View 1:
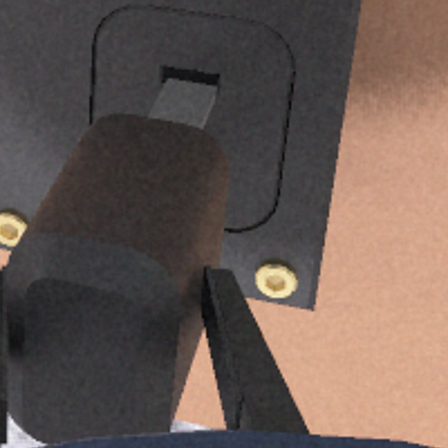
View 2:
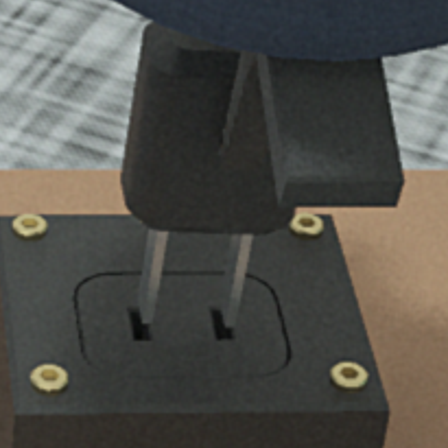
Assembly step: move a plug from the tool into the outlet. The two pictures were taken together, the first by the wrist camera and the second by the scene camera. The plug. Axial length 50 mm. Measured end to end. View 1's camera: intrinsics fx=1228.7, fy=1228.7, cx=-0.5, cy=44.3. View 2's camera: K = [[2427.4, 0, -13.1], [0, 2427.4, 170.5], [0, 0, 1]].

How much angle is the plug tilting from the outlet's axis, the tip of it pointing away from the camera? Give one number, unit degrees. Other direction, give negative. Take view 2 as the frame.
-2
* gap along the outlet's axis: 2.5 mm
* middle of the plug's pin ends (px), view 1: (188, 130)
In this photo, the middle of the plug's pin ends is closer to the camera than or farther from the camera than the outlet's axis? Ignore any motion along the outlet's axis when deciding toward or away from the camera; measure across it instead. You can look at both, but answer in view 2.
closer
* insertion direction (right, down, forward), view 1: [0.31, -0.44, 0.84]
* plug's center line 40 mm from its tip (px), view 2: (225, 92)
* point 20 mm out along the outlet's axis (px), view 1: (155, 208)
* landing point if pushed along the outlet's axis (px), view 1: (192, 121)
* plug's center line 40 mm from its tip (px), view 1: (107, 310)
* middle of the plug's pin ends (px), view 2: (185, 314)
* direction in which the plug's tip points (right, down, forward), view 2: [-0.10, 0.83, 0.55]
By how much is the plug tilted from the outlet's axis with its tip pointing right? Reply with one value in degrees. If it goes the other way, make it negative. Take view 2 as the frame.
-3
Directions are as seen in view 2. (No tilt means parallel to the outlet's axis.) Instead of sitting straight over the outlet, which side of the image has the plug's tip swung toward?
Left
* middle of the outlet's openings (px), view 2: (181, 323)
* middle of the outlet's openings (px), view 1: (186, 122)
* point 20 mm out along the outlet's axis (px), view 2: (193, 219)
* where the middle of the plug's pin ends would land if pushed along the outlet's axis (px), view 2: (184, 326)
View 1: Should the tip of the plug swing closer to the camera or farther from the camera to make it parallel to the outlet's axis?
closer
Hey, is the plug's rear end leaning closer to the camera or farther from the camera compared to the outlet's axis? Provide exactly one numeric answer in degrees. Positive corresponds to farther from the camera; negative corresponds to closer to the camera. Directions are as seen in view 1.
-3
